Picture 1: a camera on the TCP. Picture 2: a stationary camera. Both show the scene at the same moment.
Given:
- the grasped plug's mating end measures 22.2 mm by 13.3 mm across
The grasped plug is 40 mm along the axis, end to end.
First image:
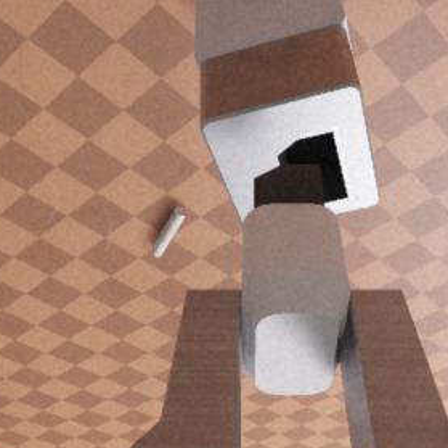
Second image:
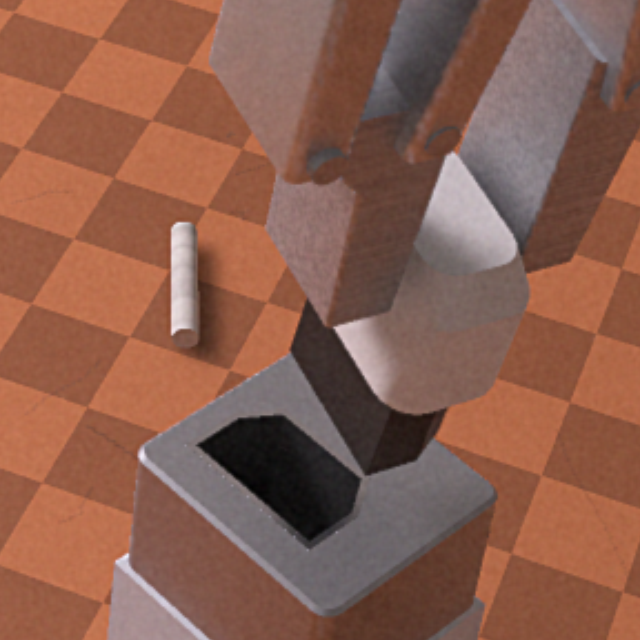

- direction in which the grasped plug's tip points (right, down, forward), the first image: [0.00, -0.66, 0.75]
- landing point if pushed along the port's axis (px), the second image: (355, 476)
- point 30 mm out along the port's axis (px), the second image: (310, 314)
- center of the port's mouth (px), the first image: (312, 172)
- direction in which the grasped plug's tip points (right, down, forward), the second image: [-0.19, 0.70, 0.69]

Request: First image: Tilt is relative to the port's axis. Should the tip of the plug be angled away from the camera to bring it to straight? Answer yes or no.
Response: no

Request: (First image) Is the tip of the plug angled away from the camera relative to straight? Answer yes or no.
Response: yes

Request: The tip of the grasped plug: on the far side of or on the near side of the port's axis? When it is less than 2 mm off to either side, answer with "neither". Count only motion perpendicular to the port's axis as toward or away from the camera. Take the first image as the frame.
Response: near side

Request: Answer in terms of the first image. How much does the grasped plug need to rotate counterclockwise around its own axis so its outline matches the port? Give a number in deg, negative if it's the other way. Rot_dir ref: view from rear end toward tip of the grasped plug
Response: 16

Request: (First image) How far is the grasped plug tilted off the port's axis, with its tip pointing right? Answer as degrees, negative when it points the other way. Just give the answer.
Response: 1

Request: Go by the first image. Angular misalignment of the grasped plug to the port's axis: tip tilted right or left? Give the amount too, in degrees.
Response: right, 1 degree
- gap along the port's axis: 15 mm
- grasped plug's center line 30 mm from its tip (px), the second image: (421, 258)

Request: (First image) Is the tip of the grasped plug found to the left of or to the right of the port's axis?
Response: left

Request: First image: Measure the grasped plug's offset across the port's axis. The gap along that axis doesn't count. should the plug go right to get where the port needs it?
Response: yes
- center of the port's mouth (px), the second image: (287, 469)
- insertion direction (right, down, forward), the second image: [-0.09, 0.78, 0.62]
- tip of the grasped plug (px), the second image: (368, 401)
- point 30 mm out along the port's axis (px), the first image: (329, 274)
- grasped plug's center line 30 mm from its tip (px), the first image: (292, 312)
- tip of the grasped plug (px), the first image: (284, 206)
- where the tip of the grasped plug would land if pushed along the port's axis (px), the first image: (278, 158)
